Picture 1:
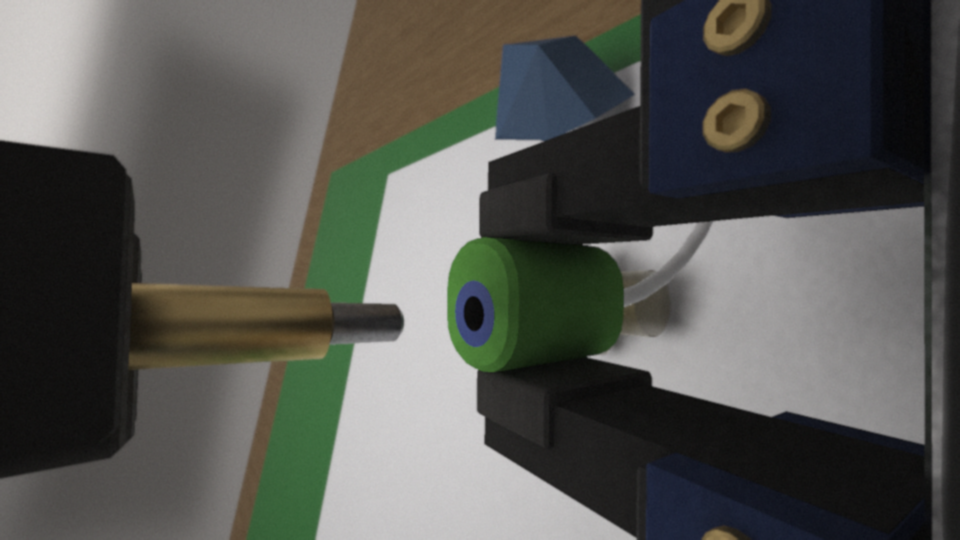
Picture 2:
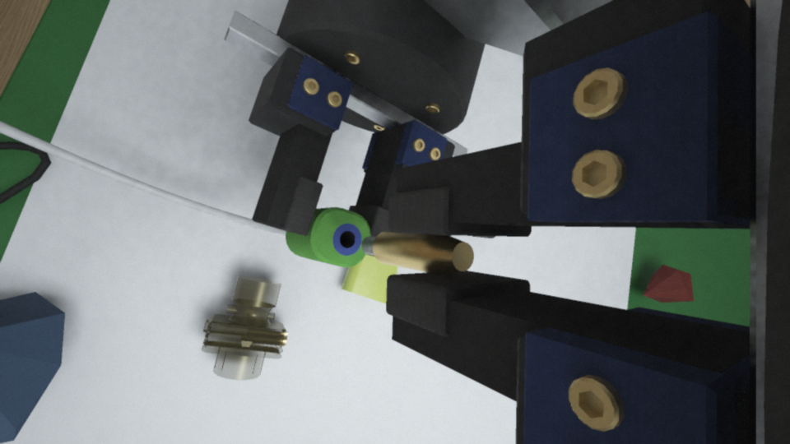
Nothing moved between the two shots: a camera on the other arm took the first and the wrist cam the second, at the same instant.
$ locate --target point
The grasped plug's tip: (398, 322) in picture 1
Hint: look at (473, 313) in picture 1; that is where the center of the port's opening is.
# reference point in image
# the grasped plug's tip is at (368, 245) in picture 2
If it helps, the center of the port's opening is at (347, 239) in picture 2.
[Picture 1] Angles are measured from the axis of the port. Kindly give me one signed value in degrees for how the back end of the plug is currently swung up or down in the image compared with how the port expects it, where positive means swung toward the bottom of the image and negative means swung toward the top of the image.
-3°

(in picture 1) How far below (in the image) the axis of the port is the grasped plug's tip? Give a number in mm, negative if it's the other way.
0.7

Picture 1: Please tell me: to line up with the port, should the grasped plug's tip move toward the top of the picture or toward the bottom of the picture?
up

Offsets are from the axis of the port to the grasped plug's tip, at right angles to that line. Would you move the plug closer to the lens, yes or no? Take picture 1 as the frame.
Yes

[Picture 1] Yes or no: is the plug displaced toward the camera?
No
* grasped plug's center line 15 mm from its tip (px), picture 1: (288, 323)
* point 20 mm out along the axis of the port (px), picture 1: (352, 320)
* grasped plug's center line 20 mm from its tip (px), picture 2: (405, 249)
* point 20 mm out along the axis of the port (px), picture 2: (379, 242)
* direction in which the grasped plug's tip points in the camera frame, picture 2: [-0.52, 0.01, 0.86]
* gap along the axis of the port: 12.8 mm
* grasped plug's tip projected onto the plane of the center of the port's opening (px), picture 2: (348, 242)
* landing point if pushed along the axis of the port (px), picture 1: (470, 317)

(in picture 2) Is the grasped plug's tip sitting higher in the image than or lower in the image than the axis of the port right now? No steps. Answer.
lower

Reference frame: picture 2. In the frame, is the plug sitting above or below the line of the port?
Below

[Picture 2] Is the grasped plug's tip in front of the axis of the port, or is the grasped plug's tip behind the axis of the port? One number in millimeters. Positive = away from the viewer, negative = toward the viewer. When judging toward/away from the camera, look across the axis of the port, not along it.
0.6
